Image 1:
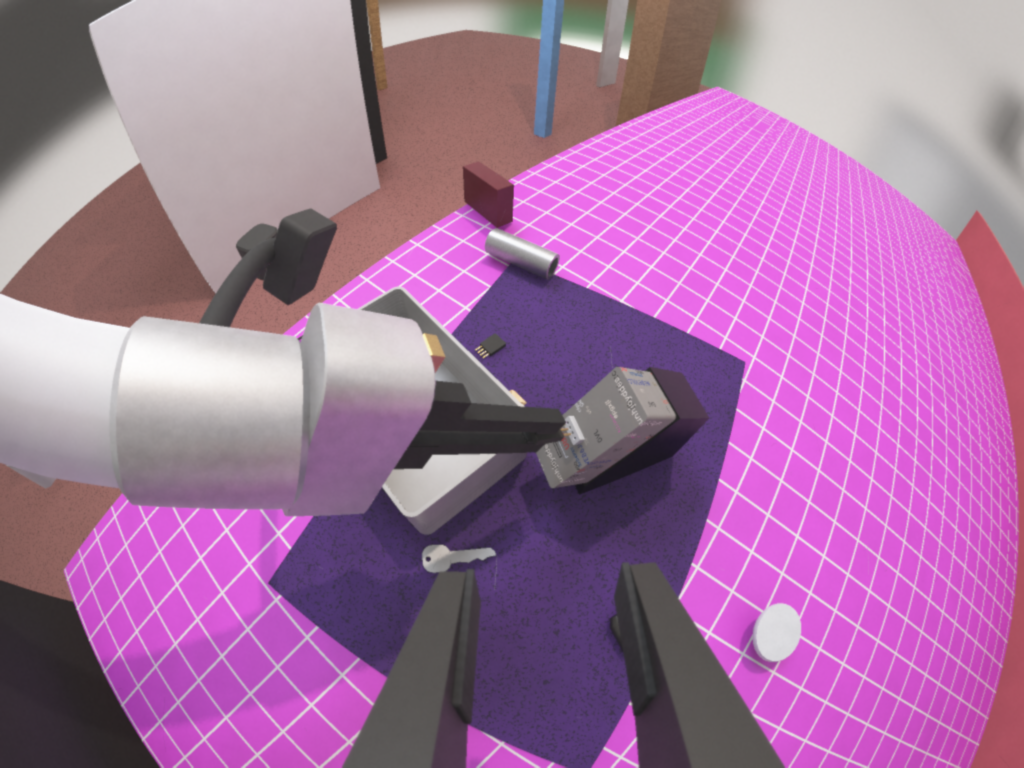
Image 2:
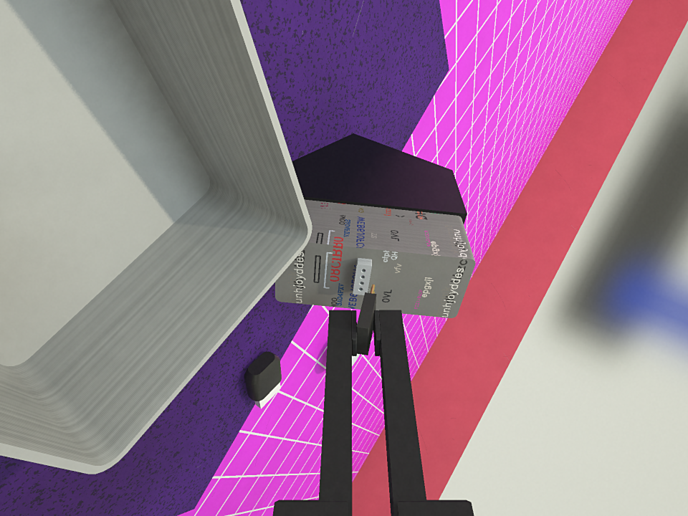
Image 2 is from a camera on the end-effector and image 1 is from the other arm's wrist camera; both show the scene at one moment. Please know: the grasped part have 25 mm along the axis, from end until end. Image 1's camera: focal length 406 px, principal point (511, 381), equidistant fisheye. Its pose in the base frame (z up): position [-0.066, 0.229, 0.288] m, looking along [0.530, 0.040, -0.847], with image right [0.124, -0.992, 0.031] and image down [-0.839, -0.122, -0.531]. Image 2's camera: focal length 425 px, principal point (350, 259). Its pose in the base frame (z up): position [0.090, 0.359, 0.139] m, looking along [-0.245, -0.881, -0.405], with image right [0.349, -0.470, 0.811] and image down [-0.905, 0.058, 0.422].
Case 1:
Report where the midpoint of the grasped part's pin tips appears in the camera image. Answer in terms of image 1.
(566, 426)
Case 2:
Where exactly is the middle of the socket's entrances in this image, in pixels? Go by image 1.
(571, 430)
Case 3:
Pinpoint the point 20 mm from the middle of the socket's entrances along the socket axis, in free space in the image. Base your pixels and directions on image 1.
(547, 431)
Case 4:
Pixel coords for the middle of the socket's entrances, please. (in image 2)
(362, 280)
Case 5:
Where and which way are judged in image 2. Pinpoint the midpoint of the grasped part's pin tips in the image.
(372, 295)
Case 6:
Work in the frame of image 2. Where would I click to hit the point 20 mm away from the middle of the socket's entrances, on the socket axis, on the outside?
(361, 314)
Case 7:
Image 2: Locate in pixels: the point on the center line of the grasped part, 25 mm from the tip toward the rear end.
(362, 341)
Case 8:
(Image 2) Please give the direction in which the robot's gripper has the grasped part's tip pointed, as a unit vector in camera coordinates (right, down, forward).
[0.19, -0.61, 0.77]
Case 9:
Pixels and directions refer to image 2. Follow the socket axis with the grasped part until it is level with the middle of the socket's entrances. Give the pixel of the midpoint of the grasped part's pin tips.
(372, 281)
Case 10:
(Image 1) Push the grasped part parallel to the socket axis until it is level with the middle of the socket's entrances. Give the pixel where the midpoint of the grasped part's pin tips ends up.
(576, 426)
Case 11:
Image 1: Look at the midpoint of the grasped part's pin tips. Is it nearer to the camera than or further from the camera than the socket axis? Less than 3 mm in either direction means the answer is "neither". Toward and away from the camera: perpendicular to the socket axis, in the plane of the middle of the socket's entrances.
nearer
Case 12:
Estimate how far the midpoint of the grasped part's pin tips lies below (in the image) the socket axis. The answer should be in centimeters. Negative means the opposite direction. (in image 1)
-0.2
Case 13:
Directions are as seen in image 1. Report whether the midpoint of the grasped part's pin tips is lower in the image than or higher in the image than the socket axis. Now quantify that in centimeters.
higher, 0.2 cm
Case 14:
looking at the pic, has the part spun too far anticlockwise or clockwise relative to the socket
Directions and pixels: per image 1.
anticlockwise
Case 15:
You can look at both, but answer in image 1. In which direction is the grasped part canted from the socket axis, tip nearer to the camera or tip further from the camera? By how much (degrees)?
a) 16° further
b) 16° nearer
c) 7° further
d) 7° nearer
d
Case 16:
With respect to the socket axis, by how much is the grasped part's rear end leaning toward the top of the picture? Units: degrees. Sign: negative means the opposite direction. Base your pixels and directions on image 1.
-5
